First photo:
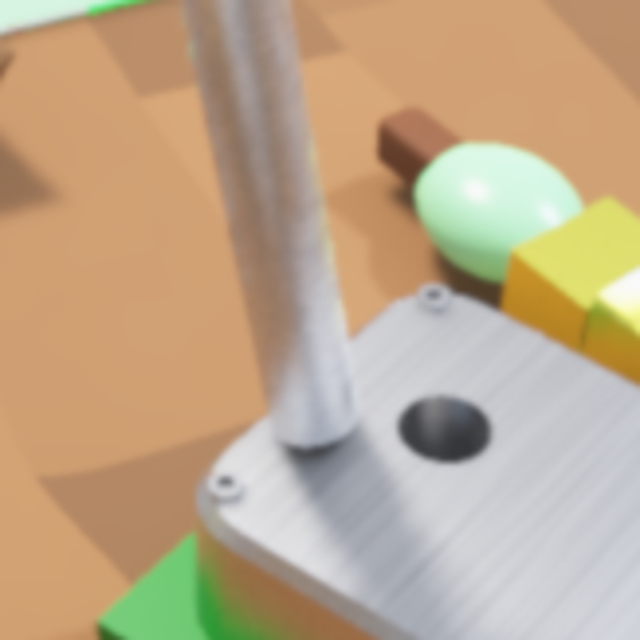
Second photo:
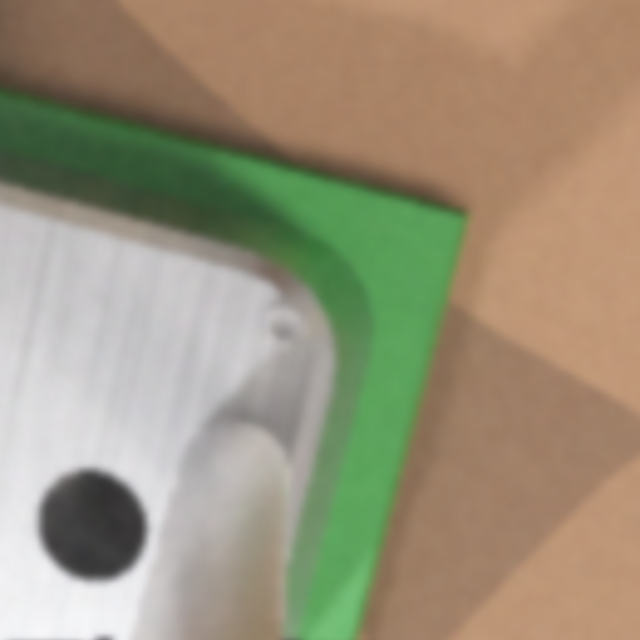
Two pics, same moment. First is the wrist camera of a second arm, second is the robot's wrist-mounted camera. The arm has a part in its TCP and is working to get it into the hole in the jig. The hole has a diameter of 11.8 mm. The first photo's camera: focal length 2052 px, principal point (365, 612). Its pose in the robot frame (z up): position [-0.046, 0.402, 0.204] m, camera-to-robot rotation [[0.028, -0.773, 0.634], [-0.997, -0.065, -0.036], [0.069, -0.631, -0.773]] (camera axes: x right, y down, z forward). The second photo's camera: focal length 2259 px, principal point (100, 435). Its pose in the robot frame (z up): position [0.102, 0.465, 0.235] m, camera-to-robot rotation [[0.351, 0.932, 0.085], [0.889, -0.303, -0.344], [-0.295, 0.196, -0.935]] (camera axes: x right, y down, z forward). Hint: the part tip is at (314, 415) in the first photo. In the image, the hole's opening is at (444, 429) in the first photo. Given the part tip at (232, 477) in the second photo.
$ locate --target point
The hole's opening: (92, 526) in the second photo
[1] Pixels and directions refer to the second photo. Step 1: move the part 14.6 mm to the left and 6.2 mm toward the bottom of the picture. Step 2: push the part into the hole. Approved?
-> No. Swing the part's rear end 12.0 deg to the left, pivoting on its tip. Then make that move, and guide it straight in.
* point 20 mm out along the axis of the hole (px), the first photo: (462, 306)
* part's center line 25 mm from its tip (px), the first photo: (281, 247)
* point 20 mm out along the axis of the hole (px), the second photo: (26, 577)
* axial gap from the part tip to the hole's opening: 1.3 mm
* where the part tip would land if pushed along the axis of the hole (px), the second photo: (236, 474)
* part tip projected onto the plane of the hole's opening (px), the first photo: (313, 422)
